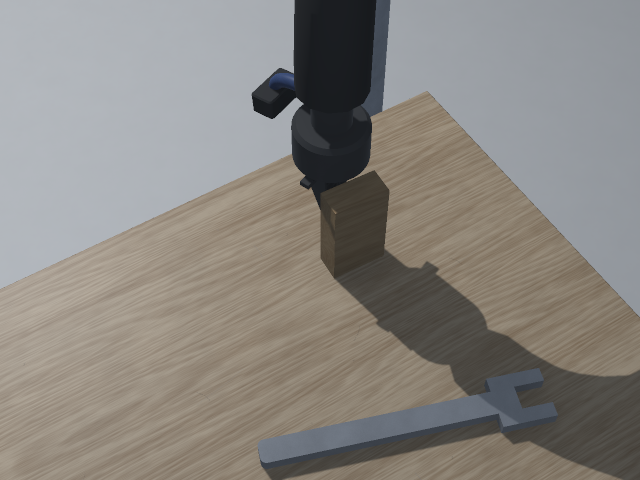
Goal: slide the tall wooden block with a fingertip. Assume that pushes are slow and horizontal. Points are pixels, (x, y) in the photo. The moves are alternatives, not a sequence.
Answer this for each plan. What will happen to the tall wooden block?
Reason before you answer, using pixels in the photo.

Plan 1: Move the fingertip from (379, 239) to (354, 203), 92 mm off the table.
Center of mass: (353, 225)
The push is 92 mm up, and the edge of the base is 15 mm past the center of mass.
Tipping takes table friction over about 0.2, and most tables have more.
Answer: It starts to tip over.

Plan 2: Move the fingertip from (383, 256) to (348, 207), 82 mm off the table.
Center of mass: (353, 225)
The push is 82 mm up, and the edge of the base is 15 mm past the center of mass.
Tipping takes table friction over about 0.2, and most tables have more.
Answer: It starts to tip over.
